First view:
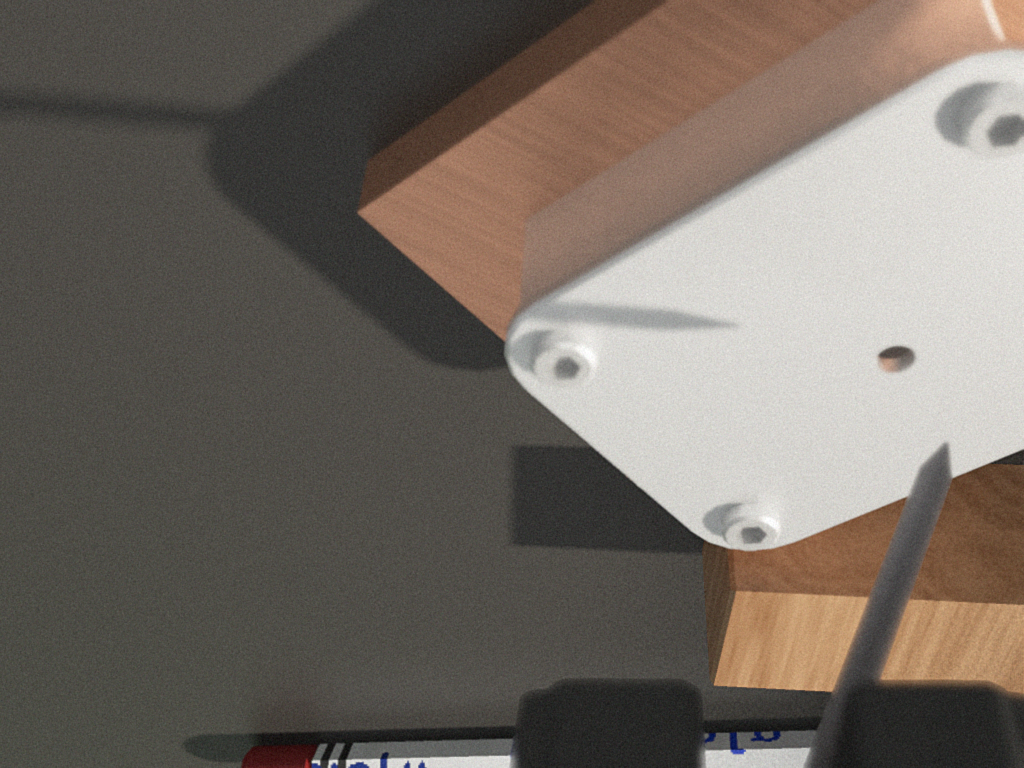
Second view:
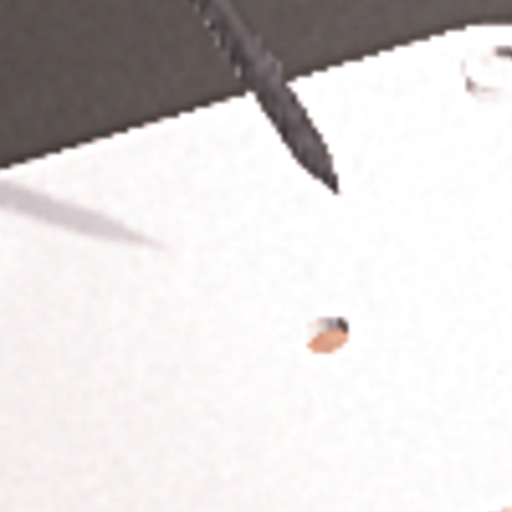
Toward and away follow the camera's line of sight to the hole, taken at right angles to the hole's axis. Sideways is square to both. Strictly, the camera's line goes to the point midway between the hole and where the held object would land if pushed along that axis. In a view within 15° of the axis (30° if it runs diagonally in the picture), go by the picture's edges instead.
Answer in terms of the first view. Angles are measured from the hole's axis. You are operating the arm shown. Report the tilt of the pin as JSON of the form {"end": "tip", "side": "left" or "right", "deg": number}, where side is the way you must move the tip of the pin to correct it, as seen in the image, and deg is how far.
{"end": "tip", "side": "left", "deg": 21.0}
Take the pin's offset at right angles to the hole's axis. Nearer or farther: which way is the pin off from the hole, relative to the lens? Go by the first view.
Nearer
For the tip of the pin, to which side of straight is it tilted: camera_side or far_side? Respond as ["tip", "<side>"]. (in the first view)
["tip", "far_side"]
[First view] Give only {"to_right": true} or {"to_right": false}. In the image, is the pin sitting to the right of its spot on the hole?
{"to_right": true}
